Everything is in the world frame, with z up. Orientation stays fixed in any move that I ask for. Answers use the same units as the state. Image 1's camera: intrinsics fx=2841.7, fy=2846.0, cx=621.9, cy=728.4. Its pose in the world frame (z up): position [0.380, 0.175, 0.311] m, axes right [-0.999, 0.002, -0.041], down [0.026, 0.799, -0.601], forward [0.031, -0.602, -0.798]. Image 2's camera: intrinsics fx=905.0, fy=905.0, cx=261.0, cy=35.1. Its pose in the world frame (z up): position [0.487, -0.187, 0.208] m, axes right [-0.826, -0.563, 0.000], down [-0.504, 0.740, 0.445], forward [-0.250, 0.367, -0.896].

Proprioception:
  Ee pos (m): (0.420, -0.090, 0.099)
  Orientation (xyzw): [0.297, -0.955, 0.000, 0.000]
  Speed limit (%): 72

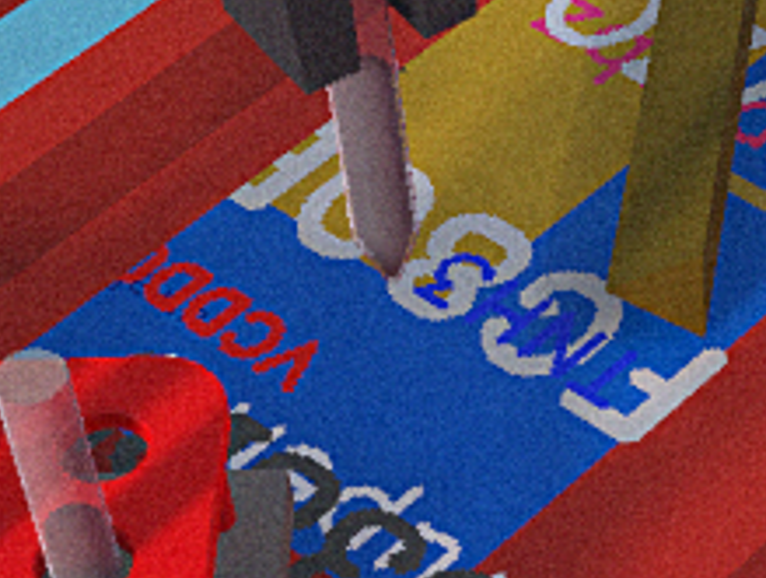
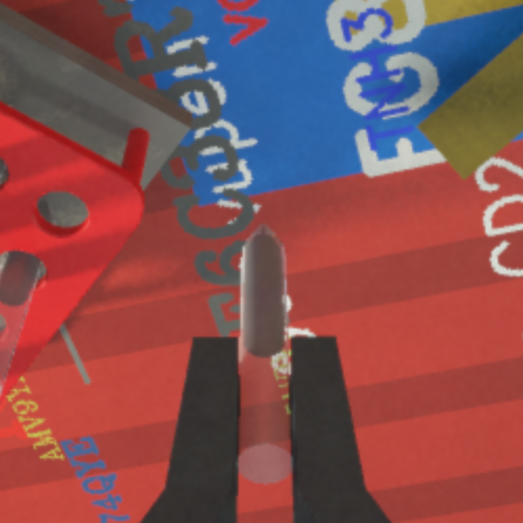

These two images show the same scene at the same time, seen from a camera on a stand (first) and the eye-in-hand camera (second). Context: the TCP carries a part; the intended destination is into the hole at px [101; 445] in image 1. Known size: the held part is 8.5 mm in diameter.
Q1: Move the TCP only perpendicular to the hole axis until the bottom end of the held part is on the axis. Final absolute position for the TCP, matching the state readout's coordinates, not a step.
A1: (0.456, -0.066, 0.099)
